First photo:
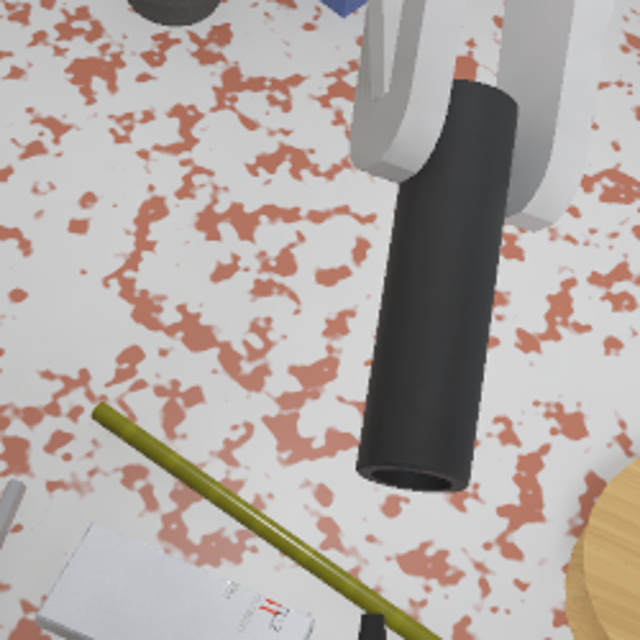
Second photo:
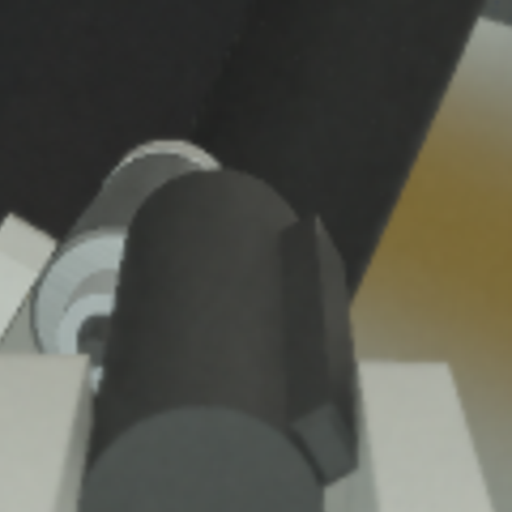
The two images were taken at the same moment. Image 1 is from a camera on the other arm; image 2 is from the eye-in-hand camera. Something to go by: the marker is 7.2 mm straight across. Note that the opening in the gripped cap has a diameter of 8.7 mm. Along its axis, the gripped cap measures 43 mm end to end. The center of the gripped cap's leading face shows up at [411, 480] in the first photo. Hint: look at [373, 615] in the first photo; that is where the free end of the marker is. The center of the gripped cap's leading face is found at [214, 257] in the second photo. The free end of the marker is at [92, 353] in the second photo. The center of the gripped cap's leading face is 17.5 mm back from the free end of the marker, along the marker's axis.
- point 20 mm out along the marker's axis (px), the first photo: [381, 411]
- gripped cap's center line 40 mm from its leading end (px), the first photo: [461, 132]
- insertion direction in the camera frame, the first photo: [-0.04, 0.93, -0.37]
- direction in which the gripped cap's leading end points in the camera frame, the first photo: [-0.14, 0.95, -0.26]
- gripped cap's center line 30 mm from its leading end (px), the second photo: [206, 426]
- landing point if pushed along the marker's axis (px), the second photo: [225, 221]

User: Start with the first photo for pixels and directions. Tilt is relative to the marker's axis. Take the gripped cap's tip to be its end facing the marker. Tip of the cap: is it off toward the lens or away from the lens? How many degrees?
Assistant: Away from the lens, 7°

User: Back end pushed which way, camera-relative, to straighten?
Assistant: Away from the camera.

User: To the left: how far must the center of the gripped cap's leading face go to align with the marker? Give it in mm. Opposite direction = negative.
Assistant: +3

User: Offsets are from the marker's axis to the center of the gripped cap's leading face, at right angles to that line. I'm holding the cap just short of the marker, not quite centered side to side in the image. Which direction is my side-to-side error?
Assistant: Rightward.

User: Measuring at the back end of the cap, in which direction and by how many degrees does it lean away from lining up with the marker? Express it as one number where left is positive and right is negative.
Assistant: -6°

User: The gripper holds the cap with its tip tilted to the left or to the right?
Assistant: The tip is tilted to the left.

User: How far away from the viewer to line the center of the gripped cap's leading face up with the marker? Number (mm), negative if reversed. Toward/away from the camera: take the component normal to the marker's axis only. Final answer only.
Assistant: -13

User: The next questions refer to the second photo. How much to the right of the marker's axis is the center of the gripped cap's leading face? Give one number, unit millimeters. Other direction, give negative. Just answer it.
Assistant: +10

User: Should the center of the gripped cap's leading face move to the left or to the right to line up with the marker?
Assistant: left
